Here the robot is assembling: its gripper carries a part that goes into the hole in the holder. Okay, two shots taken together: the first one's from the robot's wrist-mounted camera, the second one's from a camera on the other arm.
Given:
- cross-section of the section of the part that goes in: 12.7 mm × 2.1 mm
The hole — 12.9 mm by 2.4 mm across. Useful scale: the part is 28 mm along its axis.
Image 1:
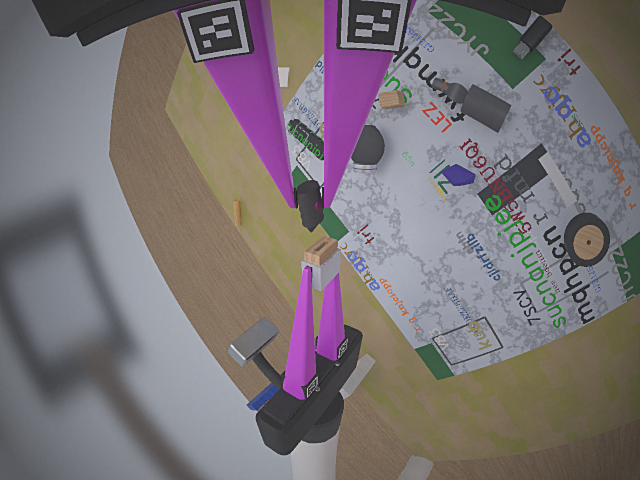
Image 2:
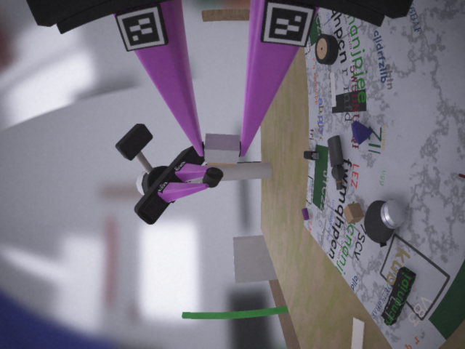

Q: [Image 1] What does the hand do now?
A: Tilt the part's rear end 7° right and 10° farther from the camera, pivoting on its tip. Turn it 4° clockwise, as seen from its rear end. Shift the part 4 mm right and 1 mm farther from the camera. Then push it straight in.
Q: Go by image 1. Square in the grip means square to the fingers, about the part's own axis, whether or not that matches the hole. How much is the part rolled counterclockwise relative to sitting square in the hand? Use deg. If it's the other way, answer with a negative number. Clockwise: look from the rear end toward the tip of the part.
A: -28
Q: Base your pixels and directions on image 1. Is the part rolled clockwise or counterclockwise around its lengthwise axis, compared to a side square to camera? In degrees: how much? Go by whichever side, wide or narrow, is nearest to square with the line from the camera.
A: Clockwise, 35°
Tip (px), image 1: (314, 227)
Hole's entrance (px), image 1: (321, 245)
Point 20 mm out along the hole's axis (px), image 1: (321, 216)
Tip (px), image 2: (216, 170)
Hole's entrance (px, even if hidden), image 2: (220, 159)
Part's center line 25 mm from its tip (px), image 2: (210, 181)
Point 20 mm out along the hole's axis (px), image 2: (219, 171)
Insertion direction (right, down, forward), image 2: [0.10, -0.44, -0.89]
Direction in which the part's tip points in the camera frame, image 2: [0.30, -0.42, -0.86]
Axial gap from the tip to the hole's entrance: 13 mm
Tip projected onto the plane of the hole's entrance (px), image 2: (216, 162)
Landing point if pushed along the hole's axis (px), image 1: (315, 246)
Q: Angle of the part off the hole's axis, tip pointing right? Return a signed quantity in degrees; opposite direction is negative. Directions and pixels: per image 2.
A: 12
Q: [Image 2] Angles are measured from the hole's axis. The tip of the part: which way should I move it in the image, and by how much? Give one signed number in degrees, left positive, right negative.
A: 12°
